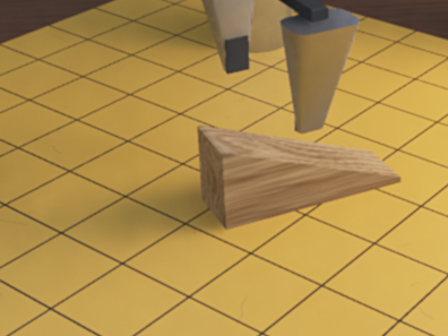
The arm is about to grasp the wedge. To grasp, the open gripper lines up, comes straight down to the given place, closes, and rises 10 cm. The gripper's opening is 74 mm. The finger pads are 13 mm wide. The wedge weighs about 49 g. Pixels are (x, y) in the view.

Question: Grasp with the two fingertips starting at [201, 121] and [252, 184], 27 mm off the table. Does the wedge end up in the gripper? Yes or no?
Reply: Yes
